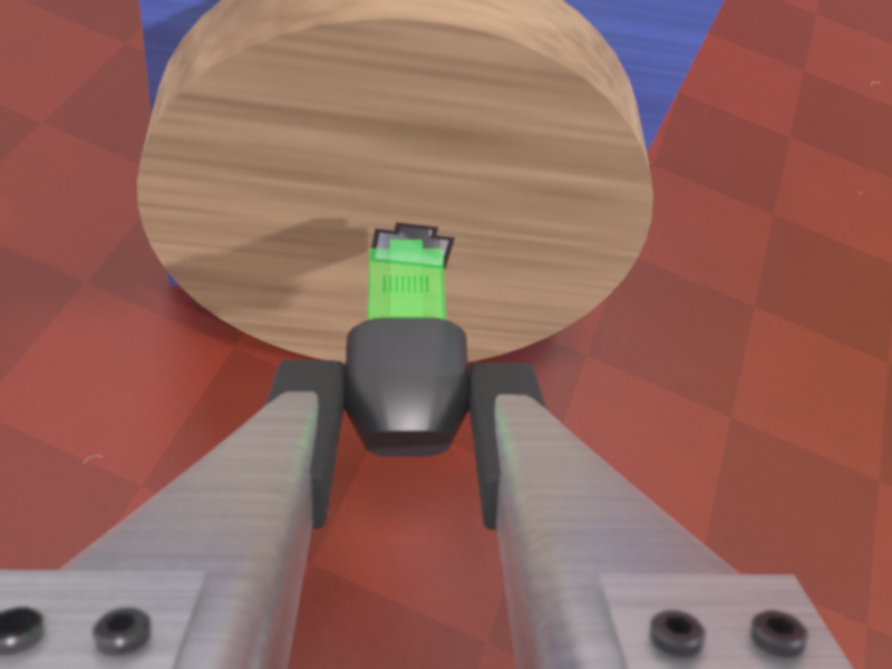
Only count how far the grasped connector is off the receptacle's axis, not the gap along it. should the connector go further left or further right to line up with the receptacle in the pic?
further right

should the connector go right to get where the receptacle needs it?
yes

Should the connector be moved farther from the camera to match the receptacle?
Yes

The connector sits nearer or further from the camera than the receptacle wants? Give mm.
Nearer, 9 mm.

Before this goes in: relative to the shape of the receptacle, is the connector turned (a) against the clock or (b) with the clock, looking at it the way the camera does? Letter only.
a
